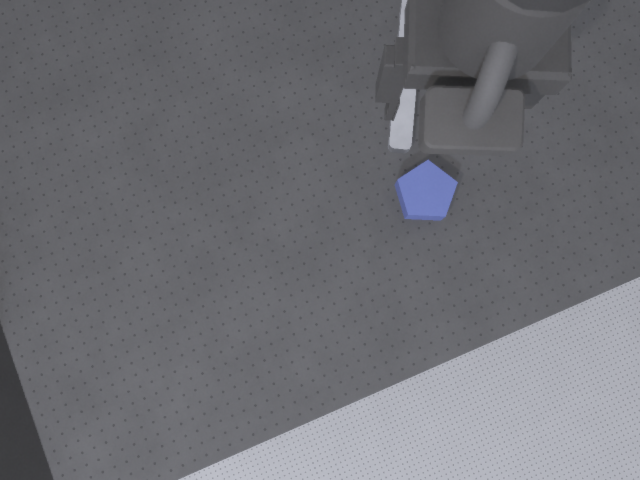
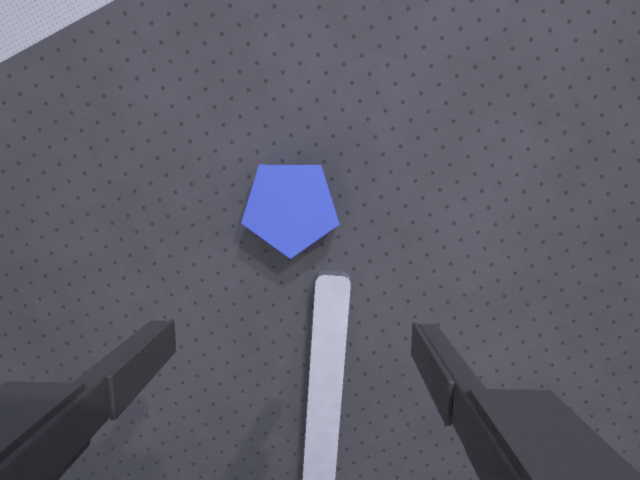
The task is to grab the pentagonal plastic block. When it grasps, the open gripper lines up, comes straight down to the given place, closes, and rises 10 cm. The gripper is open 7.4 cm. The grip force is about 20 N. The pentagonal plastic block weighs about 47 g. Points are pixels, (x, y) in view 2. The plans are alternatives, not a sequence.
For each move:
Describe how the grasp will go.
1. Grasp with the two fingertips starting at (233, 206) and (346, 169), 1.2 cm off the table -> It's held firmly, and lifts cleanly.
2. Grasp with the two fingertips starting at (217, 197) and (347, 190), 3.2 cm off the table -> The fingers miss it, and close on air.
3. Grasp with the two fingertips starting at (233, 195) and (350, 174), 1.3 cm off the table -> It's held firmly, and lifts cleanly.
